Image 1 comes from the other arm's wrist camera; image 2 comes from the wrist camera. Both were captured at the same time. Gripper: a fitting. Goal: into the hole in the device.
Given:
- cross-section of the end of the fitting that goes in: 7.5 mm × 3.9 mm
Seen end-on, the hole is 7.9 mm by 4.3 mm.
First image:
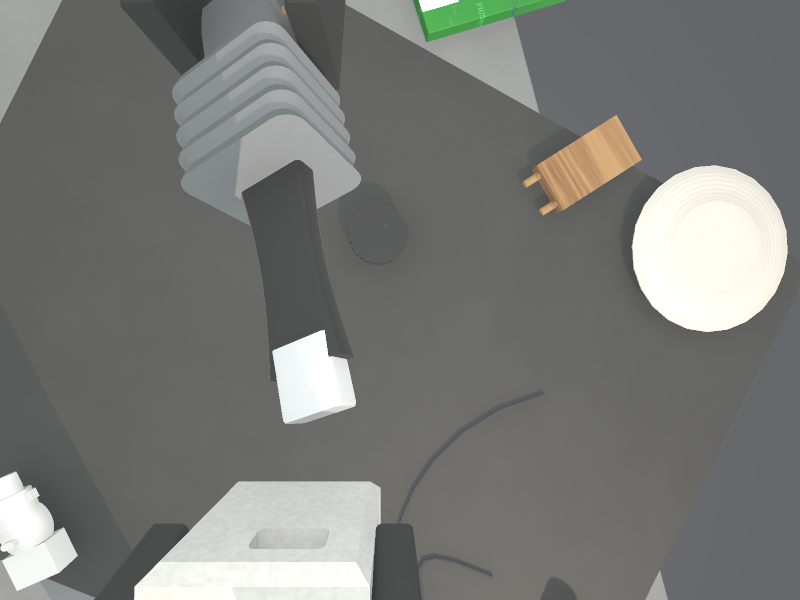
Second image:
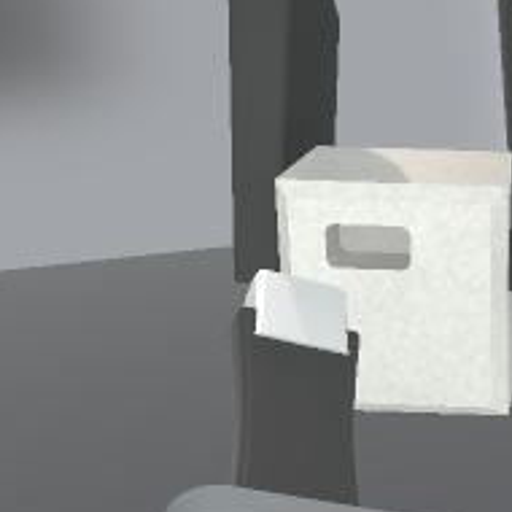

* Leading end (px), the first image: [320, 414]
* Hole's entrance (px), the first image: [290, 538]
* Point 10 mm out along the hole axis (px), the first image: [291, 442]
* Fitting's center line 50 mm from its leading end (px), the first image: [256, 73]
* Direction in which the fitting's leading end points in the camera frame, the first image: [0.25, 0.91, -0.33]
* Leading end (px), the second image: [295, 296]
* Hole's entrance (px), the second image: [368, 247]
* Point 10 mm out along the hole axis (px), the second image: [341, 282]
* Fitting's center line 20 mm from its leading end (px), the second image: [294, 473]
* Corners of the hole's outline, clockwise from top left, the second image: [324, 223], [410, 226], [411, 270], [326, 267]
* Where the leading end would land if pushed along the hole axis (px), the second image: [335, 249]
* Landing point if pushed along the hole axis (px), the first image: [320, 536]
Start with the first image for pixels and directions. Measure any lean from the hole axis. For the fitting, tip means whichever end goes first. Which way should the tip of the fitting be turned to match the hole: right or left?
Left
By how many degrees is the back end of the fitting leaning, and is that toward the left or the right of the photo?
10°, toward the left.
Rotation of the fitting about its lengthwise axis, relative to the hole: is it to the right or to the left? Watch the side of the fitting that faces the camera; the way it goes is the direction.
Left
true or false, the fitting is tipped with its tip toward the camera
true
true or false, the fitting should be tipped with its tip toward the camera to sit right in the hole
false
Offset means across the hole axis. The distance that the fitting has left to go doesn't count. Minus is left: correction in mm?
-3.0 mm
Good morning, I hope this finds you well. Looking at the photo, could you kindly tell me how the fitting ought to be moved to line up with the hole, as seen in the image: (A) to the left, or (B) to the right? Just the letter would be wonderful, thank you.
A
